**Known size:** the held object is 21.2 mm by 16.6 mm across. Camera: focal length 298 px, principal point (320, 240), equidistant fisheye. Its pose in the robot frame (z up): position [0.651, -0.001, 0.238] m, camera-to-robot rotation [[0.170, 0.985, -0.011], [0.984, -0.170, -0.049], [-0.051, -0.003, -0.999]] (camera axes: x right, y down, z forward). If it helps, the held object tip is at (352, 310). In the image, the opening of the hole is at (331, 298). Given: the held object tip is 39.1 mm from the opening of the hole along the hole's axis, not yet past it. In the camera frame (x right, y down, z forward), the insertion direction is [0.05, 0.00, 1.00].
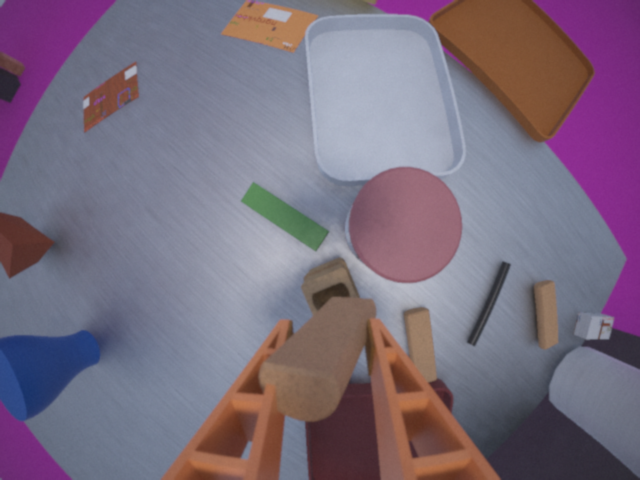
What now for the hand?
Swing the held object's rear end 15.3 deg right and 5.3 deg up in the image, pivoting on its tip. Turn it 22.1 deg counterclockwise, as seen from its rear end. Move the held object 9.9 mm left and 2.2 mm down in the image. Then push it straight in.
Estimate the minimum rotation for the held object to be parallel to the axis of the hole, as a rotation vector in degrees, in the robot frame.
[-16, -3, 0]
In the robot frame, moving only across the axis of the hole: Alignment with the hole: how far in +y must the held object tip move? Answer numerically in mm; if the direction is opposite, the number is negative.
-10.1
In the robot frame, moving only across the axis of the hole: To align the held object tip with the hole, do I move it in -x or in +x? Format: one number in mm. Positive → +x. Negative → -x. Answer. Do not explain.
+0.5
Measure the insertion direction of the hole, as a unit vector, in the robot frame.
[0.00, 0.00, -1.00]
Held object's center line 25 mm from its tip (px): (337, 332)
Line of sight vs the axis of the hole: 11.1 deg
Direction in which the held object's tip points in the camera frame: [0.31, -0.09, 0.95]
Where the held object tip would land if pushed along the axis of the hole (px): (348, 294)
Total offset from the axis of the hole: 10.1 mm
